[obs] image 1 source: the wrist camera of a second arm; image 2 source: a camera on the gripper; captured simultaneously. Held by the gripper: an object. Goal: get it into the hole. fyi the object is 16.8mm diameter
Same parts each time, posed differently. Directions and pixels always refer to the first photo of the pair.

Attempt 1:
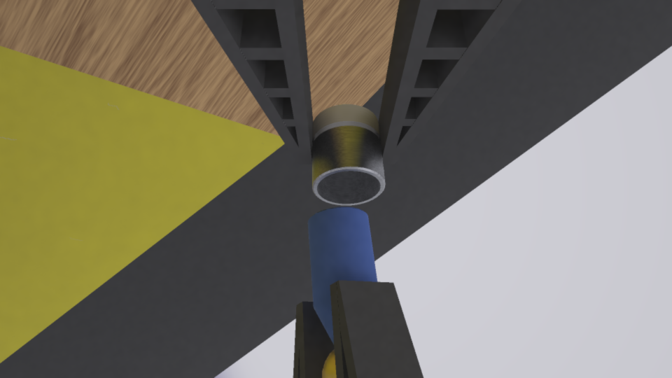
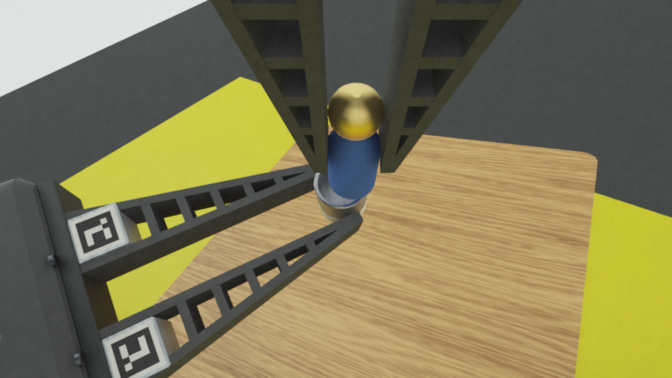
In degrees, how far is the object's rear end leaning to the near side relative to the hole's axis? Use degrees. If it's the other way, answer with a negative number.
-4

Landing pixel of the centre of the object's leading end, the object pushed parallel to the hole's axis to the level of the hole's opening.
(336, 193)

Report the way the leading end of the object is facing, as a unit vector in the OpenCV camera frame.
[-0.10, -0.88, 0.47]

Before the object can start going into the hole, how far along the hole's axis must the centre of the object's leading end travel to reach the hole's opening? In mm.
8.0 mm

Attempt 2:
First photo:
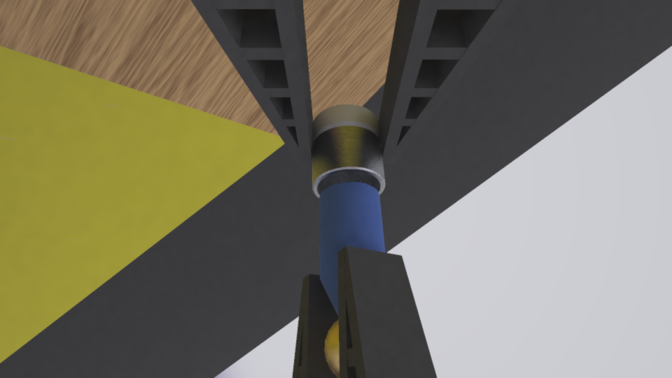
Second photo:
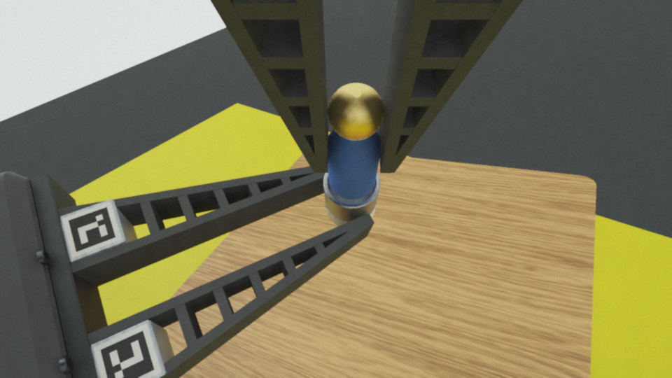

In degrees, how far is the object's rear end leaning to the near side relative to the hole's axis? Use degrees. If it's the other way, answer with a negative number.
0

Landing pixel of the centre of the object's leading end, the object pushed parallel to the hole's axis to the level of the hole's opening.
(348, 188)

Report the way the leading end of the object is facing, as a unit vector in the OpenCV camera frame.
[-0.03, -0.85, 0.52]

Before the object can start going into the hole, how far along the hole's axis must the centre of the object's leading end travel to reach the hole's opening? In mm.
2.6 mm

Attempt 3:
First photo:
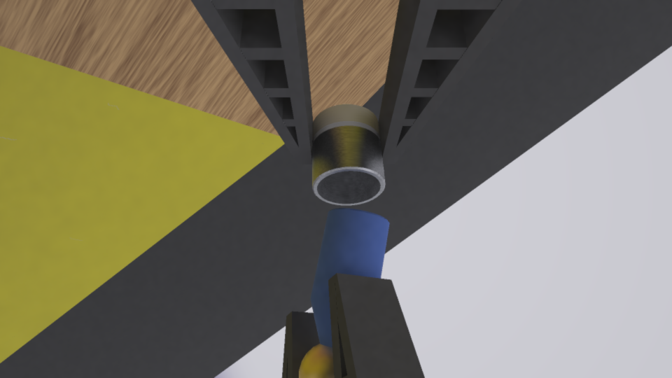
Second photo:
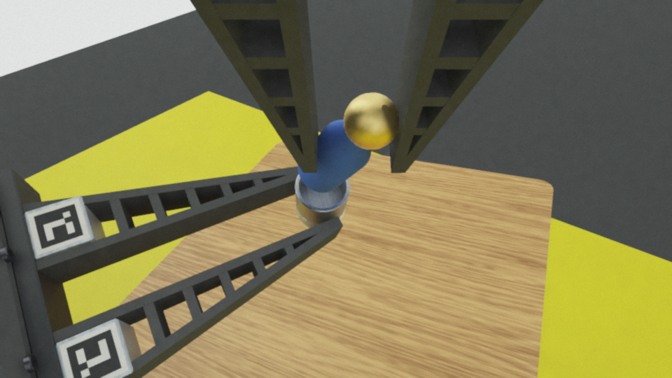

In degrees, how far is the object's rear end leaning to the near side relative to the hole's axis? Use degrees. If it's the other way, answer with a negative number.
-13

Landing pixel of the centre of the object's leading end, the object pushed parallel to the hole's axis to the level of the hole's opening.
(356, 187)

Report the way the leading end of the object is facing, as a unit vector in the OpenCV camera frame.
[0.19, -0.94, 0.29]

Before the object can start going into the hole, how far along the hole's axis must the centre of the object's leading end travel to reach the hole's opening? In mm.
9.2 mm

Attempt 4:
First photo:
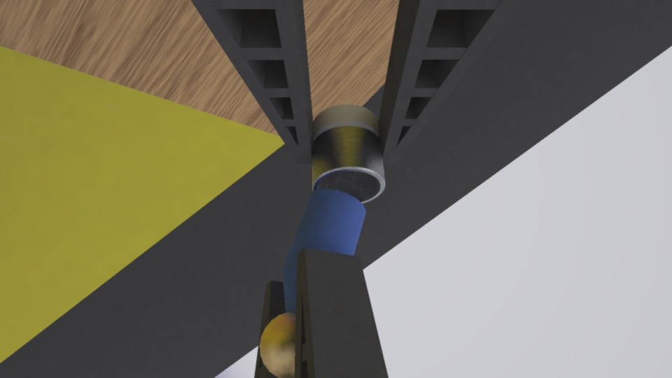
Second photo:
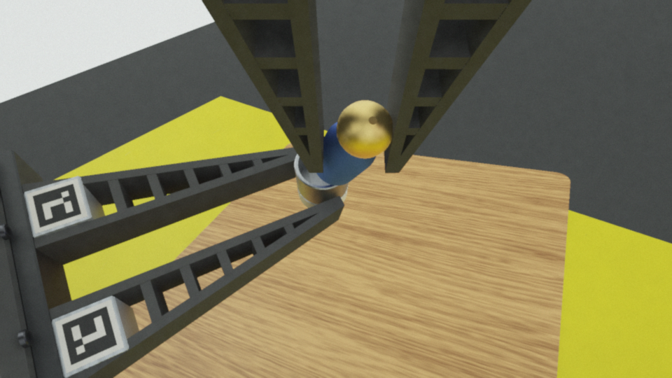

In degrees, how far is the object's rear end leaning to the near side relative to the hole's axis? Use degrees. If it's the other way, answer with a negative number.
-1

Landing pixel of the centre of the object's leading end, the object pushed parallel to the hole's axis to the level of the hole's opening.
(337, 195)

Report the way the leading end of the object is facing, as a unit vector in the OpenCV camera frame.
[0.28, -0.83, 0.48]

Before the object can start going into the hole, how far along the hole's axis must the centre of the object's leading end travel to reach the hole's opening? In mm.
2.6 mm

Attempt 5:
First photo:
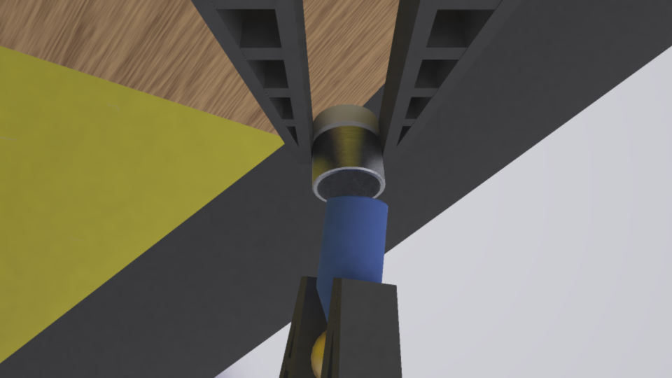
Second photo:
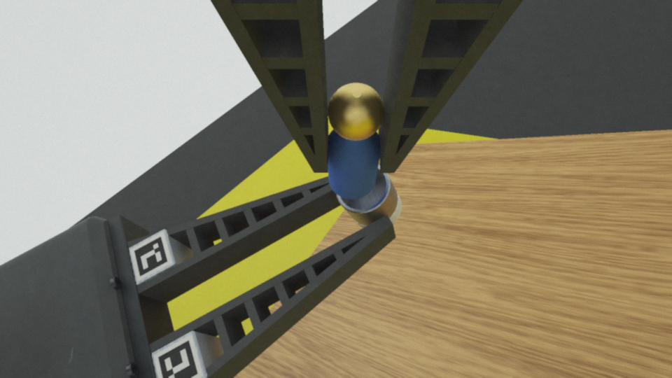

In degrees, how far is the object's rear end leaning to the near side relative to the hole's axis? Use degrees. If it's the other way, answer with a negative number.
-16

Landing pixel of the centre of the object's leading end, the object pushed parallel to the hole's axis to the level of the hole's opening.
(356, 185)

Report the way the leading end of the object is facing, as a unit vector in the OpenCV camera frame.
[0.11, -0.96, 0.25]

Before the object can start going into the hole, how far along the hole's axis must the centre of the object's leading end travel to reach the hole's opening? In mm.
5.4 mm

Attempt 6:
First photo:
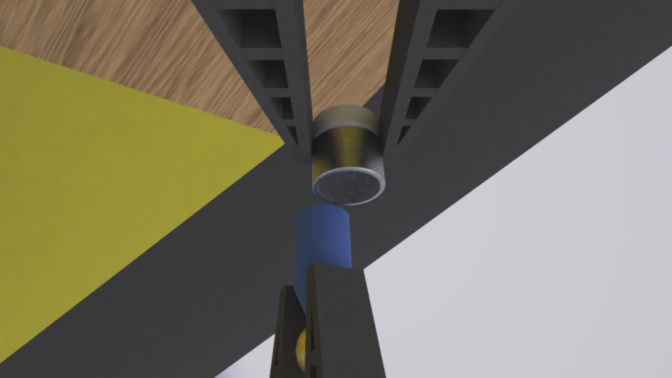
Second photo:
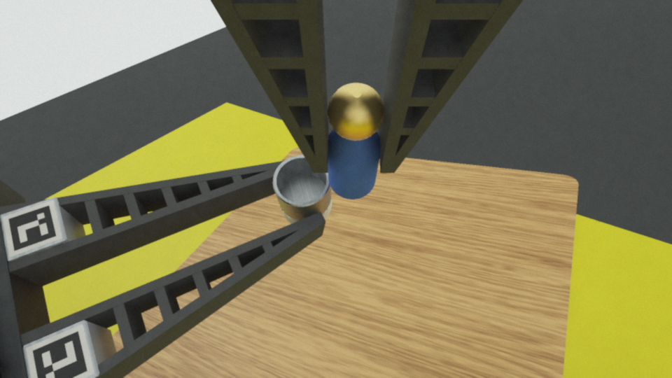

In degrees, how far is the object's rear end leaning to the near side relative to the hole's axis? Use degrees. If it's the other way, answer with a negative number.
0

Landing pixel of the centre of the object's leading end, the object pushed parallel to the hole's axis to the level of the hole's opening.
(322, 215)

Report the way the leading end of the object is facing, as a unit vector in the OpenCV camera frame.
[-0.03, -0.85, 0.52]

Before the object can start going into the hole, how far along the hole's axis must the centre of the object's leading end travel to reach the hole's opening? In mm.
0.1 mm
